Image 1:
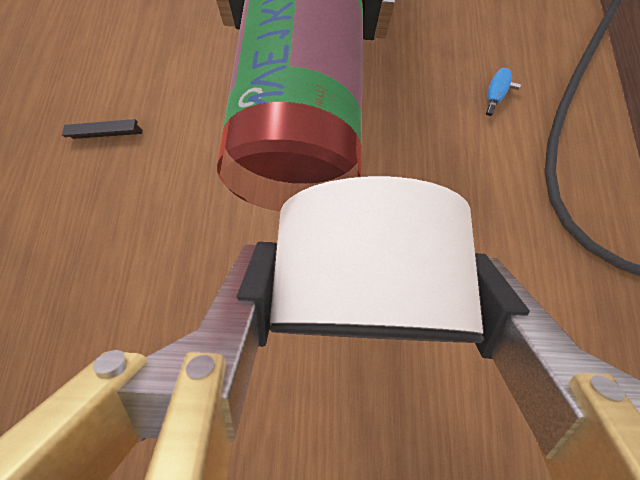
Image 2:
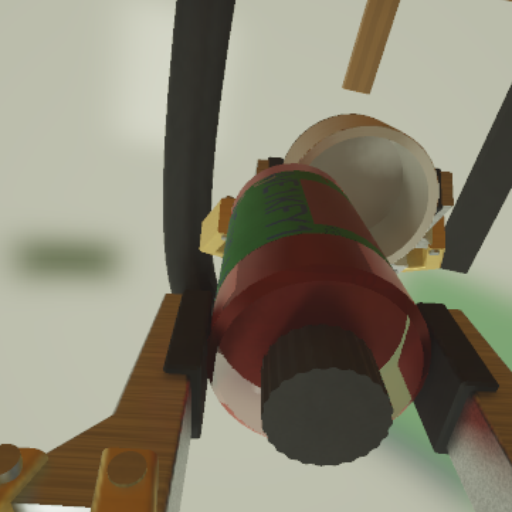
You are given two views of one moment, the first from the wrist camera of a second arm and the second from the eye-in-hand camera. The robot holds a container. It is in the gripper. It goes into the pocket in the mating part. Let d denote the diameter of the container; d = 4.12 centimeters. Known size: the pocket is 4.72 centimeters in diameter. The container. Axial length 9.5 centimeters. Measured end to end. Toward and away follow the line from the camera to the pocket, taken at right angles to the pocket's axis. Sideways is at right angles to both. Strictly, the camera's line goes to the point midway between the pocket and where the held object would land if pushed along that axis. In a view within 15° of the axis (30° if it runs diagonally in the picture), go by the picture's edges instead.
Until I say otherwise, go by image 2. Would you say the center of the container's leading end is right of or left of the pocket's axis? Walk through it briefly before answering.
Leading end at (289, 221), pocket at (359, 205)
Gap along the axis ≈ 6.4 mm
Pushed straight in, it lands at (288, 216)
Its miss has a component of 69.8 px left
Scale that way ≈ 2.88 px/mm
Offset = 69.8 / 2.88 = 24.2 mm
Answer: left
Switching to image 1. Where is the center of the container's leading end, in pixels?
(289, 188)
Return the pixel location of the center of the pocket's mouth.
(370, 220)
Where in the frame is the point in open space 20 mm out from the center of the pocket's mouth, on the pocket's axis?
(370, 162)
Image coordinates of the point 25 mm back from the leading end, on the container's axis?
(295, 116)
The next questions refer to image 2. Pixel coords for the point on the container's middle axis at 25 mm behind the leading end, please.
(294, 249)
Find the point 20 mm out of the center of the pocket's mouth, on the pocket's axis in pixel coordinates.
(372, 224)
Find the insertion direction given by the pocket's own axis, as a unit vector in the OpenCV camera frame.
[0.05, -0.45, 0.89]
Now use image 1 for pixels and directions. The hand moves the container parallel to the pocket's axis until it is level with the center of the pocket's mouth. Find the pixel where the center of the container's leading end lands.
(287, 208)
